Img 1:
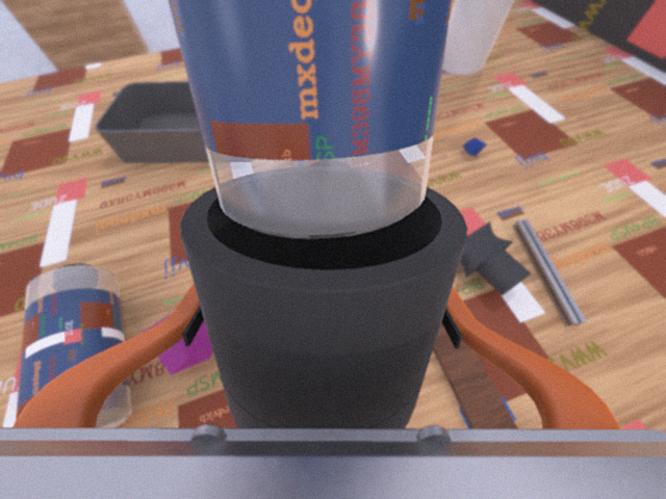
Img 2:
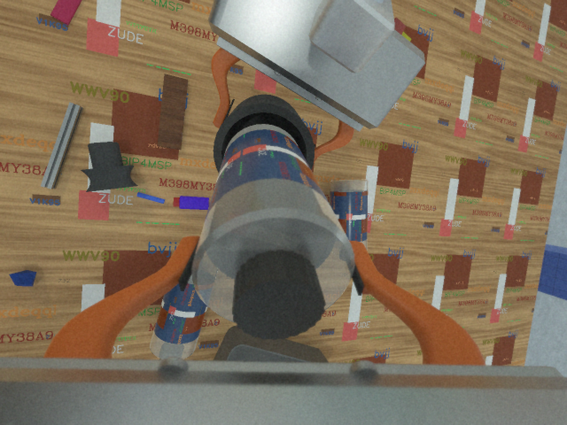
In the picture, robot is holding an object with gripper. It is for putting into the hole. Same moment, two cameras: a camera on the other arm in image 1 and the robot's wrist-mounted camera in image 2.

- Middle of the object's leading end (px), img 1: [323, 193]
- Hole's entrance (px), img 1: [325, 203]
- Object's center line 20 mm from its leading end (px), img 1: [318, 118]
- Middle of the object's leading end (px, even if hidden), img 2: [263, 162]
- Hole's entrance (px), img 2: [264, 157]
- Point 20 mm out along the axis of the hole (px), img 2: [264, 166]
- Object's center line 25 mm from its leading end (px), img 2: [264, 176]
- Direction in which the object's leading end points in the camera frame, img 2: [-0.10, -0.51, 0.86]
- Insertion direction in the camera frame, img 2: [-0.05, -0.48, 0.88]
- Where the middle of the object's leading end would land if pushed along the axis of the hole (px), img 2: [263, 161]
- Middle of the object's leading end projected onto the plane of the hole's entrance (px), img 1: [323, 198]
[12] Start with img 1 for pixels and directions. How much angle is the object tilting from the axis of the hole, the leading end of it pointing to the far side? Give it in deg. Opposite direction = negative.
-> -0.1
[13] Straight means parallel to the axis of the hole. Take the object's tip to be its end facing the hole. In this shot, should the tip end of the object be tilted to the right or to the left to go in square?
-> It should be tilted to the left.
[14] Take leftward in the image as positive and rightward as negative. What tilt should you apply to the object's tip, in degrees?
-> 3.5°
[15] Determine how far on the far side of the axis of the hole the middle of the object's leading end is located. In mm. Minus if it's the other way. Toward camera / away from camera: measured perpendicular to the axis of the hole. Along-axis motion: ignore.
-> +3.6
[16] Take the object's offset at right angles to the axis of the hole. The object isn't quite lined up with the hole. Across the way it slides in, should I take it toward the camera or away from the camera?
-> toward
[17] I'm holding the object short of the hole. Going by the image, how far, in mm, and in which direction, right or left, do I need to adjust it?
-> 0.7 mm, right
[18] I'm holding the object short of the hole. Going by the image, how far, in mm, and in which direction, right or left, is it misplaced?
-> 0.7 mm, left
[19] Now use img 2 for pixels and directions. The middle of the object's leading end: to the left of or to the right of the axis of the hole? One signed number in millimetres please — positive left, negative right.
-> +0.8
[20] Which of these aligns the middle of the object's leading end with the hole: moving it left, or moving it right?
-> Right
